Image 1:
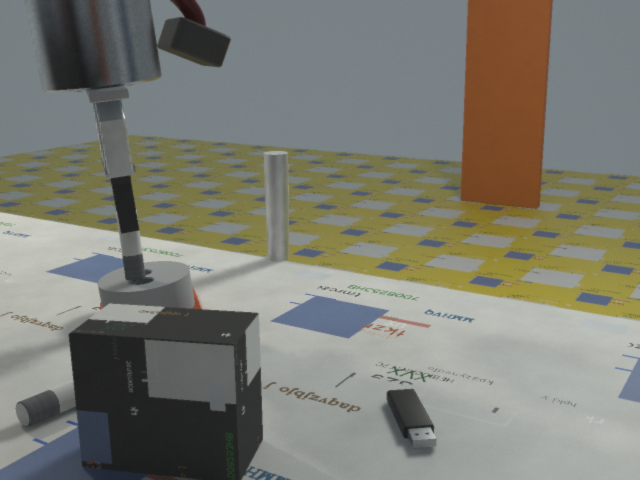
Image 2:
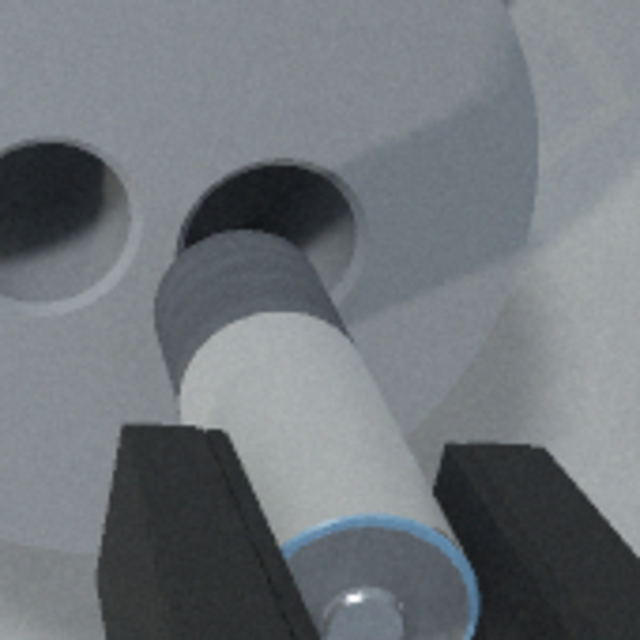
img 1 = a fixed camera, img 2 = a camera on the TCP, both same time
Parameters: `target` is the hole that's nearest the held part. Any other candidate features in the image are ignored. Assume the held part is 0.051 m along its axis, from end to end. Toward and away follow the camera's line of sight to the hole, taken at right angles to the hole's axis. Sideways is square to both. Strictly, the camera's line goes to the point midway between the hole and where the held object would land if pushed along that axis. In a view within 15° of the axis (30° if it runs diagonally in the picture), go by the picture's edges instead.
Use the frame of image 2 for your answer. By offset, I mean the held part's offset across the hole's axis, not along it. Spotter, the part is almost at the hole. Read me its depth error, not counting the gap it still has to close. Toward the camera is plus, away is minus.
-2 mm
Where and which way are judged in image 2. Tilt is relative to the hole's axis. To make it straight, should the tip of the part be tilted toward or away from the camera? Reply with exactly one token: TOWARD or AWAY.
TOWARD
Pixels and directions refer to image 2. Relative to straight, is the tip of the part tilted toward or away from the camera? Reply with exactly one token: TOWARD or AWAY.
AWAY
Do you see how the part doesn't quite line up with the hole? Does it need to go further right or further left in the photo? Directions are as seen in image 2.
It needs to go further right.
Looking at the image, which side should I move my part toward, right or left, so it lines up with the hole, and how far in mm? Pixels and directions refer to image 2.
Right, 5 mm
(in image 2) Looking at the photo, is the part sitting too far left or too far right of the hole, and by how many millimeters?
Too far left, 5 mm
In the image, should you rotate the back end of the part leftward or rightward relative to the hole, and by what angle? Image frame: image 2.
Rightward, 2°
